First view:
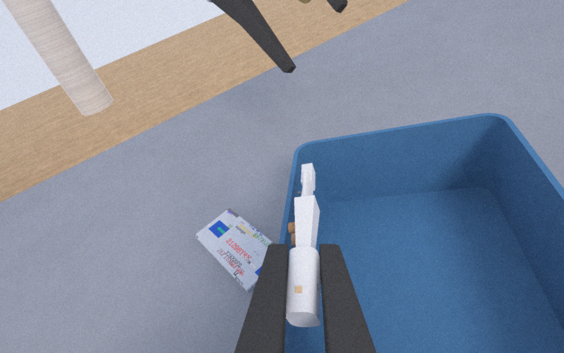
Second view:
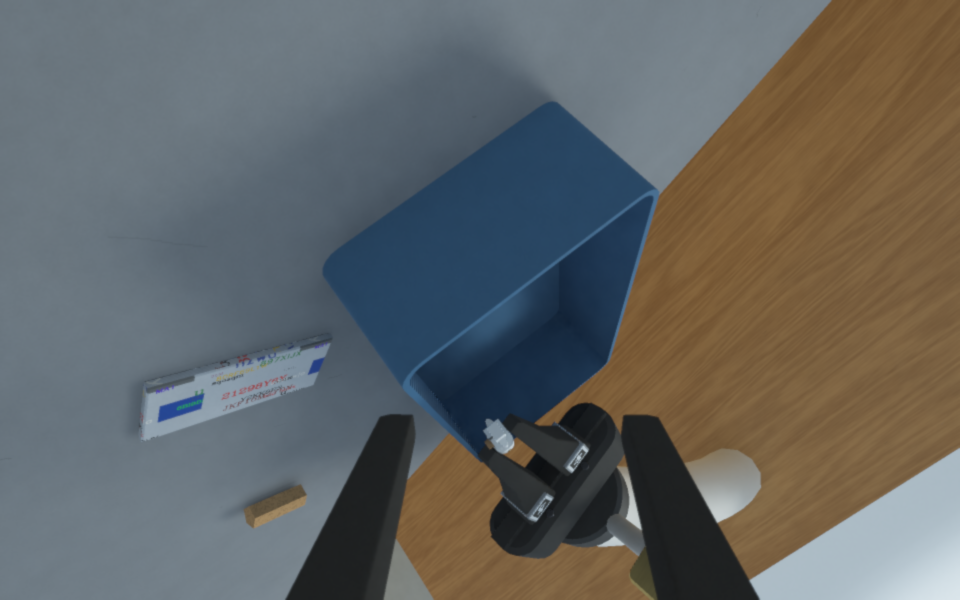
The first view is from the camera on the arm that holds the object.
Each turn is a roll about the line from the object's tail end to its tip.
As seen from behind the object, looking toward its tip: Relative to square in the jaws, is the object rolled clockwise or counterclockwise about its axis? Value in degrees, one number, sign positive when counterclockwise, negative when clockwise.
14
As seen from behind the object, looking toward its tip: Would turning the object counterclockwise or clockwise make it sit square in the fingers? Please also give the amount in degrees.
14° clockwise
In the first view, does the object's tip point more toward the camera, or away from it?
Away
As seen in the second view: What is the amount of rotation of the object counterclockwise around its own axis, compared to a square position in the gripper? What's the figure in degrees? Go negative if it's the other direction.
-14
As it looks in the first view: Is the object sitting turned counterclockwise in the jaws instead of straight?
Yes
